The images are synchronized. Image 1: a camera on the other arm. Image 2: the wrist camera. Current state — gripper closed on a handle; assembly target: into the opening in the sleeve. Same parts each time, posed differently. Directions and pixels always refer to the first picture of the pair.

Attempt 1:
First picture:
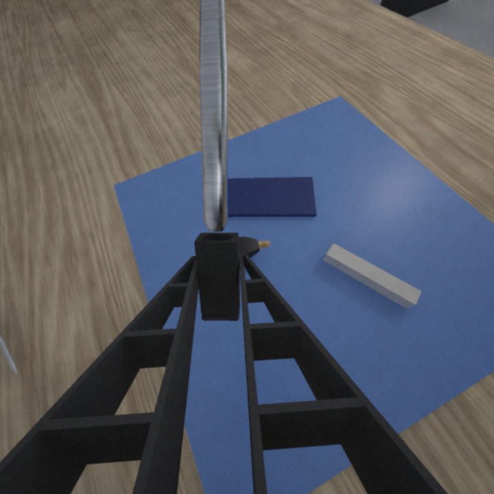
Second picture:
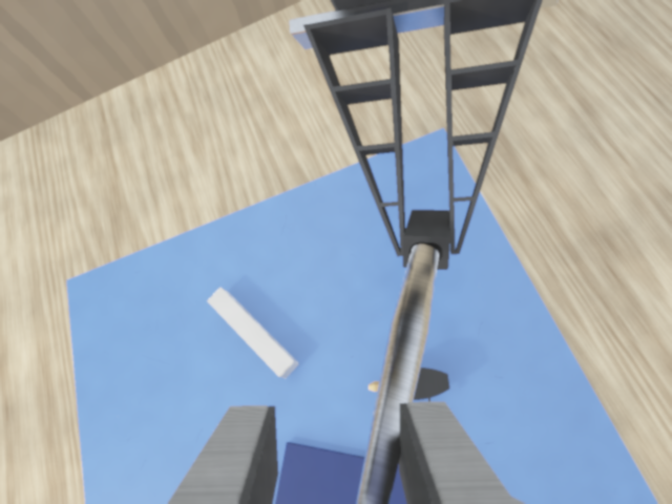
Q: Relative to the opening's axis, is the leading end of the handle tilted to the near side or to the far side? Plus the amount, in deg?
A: 2.5 degrees to the near side

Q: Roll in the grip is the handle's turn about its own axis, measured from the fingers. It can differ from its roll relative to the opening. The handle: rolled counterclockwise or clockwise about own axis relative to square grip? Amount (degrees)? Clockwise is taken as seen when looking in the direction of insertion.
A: 12.6 degrees clockwise

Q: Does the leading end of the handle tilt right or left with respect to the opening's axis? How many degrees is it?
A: 2.4 degrees left

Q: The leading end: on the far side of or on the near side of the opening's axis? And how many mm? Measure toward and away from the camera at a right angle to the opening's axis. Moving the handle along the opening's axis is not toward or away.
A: 3 mm to the near side

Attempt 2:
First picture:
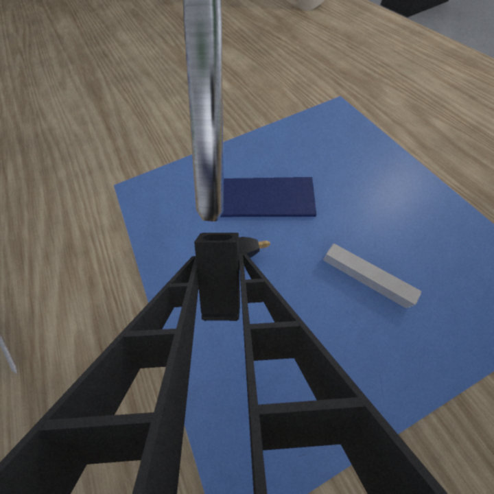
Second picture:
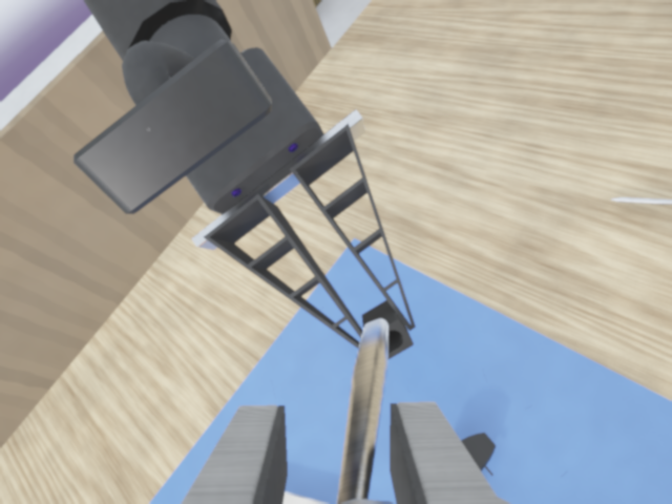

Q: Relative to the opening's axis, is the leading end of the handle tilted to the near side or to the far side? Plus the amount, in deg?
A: 6.6 degrees to the far side

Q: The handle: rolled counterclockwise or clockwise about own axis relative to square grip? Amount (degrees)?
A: 21.7 degrees counterclockwise

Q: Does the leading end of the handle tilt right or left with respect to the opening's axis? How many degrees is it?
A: 1.7 degrees left

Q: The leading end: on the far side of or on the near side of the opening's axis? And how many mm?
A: 13 mm to the near side

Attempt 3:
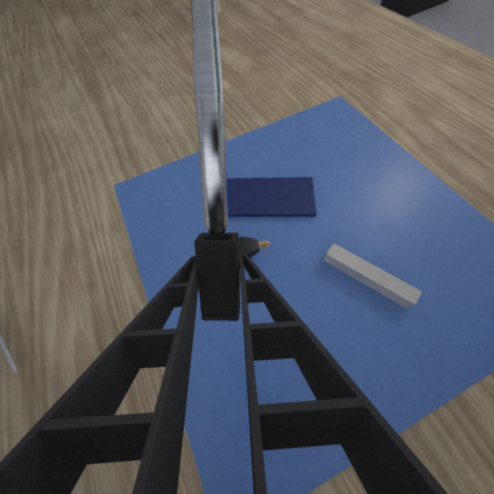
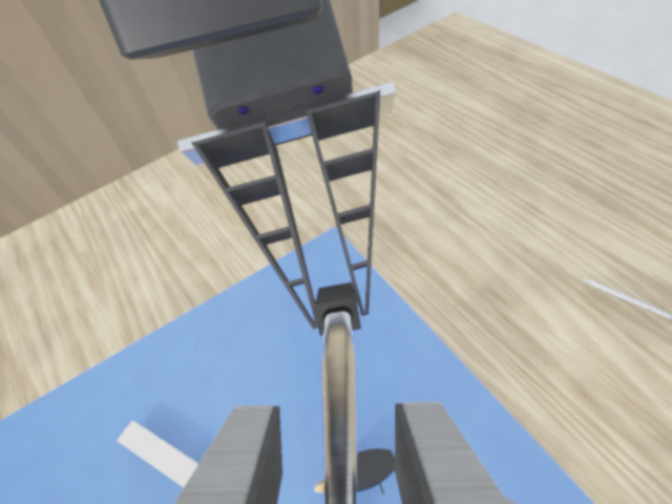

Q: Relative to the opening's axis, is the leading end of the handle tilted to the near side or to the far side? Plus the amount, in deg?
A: 0.0 degrees

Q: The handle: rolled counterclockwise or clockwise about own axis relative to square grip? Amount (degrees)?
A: 9.2 degrees counterclockwise

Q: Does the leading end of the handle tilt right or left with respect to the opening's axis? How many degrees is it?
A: 0.0 degrees

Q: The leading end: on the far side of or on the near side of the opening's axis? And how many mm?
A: 0 mm

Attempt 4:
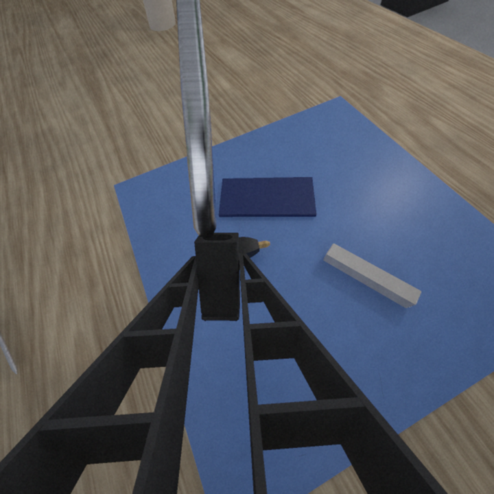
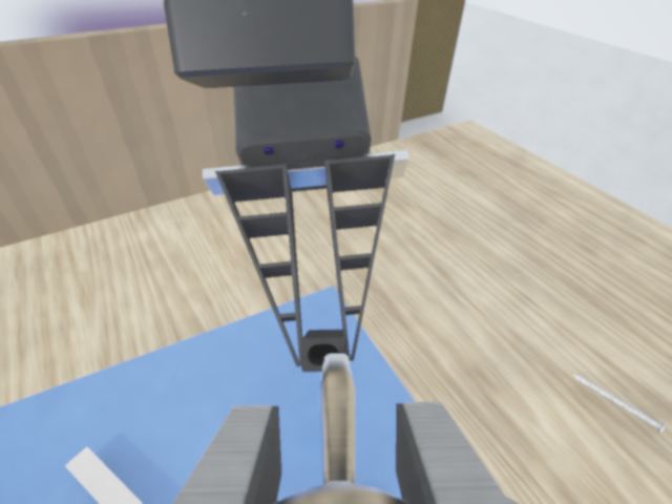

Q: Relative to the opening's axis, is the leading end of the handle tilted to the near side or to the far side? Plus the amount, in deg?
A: 0.0 degrees

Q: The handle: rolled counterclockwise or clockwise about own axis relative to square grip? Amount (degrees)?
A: 0.0 degrees

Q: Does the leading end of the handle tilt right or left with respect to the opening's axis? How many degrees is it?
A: 0.0 degrees

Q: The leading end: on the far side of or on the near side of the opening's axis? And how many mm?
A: 3 mm to the far side

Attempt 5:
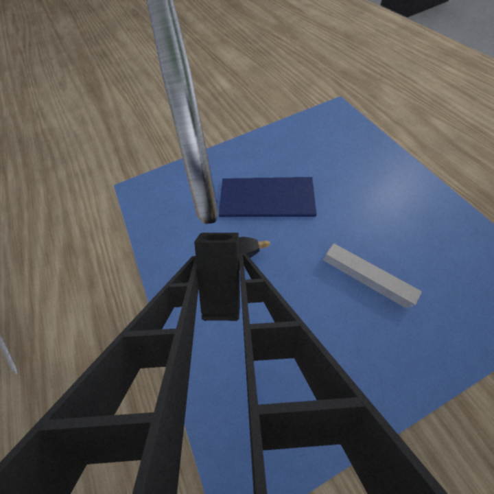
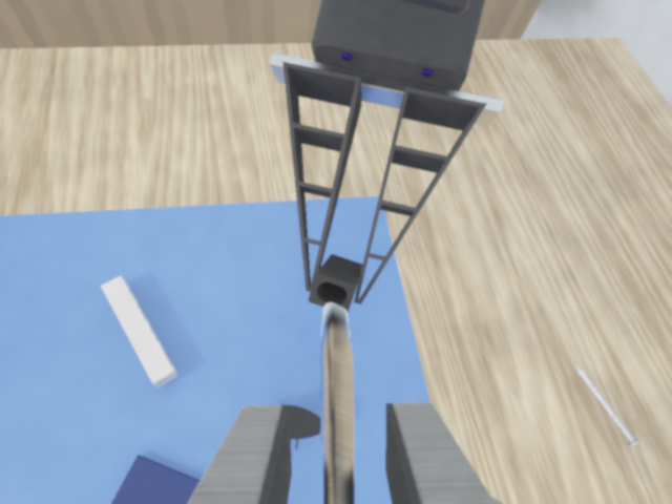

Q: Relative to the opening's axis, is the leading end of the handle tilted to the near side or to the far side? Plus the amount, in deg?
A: 5.0 degrees to the far side

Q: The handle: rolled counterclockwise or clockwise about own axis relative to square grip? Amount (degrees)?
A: 27.8 degrees clockwise

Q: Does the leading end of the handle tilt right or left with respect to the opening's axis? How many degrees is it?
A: 8.2 degrees right

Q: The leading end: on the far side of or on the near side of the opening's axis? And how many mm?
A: 4 mm to the far side
